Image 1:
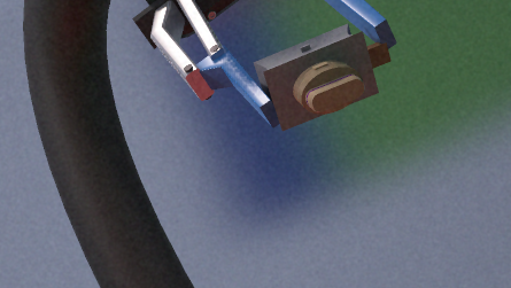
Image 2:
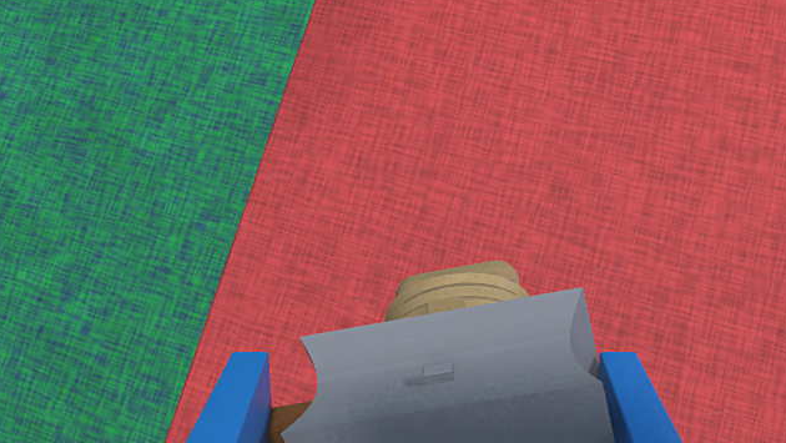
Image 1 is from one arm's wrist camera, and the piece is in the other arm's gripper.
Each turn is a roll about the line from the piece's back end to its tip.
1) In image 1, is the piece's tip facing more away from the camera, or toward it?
toward
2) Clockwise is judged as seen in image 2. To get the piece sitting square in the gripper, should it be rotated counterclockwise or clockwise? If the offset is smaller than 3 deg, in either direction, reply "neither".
clockwise
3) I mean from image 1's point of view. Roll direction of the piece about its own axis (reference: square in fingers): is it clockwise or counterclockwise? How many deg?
14 deg clockwise
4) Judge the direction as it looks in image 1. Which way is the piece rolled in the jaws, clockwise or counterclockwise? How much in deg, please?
14 deg clockwise
